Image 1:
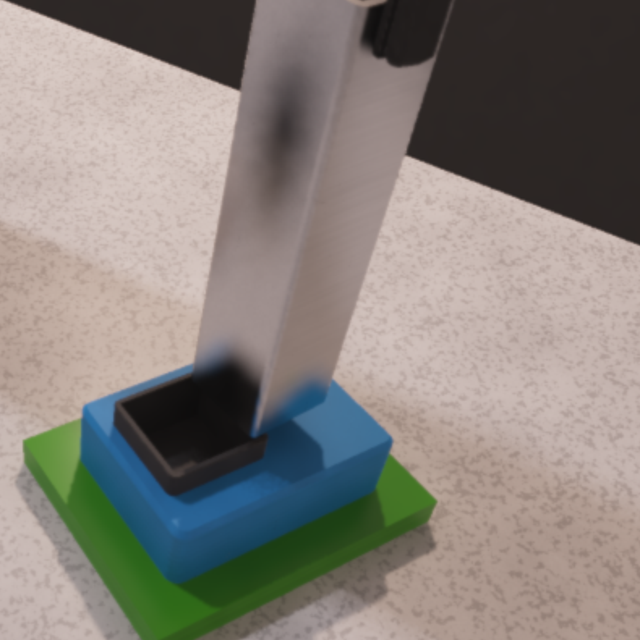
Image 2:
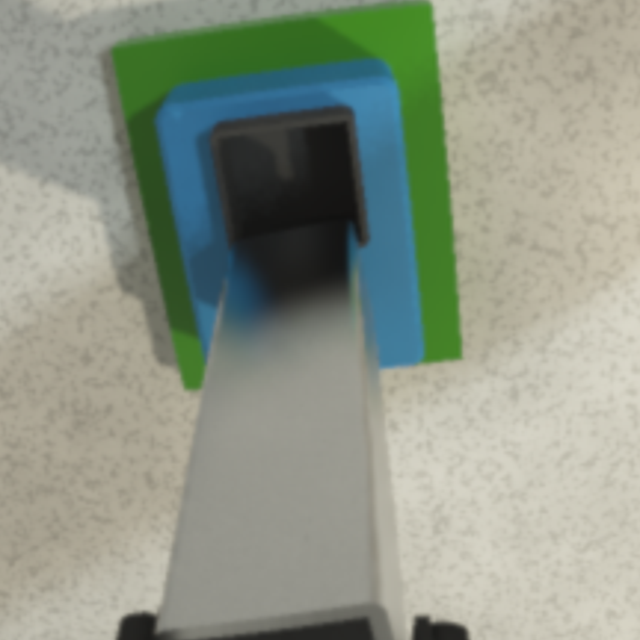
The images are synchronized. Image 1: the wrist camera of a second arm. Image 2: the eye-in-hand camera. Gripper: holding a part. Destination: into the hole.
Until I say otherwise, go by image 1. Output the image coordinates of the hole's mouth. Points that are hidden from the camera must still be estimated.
(190, 419)
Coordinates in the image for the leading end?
(257, 388)
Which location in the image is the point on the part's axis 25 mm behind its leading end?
(273, 326)
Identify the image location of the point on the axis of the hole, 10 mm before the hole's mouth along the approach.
(194, 395)
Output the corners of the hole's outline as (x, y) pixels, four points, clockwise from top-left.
(119, 403), (204, 371), (263, 436), (175, 473)
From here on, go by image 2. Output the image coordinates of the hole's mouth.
(291, 190)
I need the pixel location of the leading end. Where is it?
(303, 285)
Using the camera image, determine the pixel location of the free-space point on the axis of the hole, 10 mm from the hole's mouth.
(290, 205)
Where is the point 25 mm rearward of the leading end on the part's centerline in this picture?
(302, 334)
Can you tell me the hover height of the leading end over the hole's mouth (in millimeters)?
2
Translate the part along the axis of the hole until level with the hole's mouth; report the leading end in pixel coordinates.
(303, 281)
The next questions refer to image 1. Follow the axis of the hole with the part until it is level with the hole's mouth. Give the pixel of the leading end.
(256, 393)
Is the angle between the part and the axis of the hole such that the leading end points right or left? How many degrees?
1° left
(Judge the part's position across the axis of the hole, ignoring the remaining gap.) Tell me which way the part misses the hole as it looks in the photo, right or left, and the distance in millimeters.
Right, 18 millimeters
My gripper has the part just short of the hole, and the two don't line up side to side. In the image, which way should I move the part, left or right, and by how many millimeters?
Left, 18 mm
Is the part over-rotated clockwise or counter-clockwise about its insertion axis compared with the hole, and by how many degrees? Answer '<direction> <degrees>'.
counter-clockwise 5
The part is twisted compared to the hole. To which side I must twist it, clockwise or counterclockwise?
Clockwise
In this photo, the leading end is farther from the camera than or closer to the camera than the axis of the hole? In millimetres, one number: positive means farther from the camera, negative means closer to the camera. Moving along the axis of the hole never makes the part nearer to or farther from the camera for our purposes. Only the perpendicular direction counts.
+16
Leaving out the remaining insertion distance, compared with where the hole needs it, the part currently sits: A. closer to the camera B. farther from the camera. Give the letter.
B
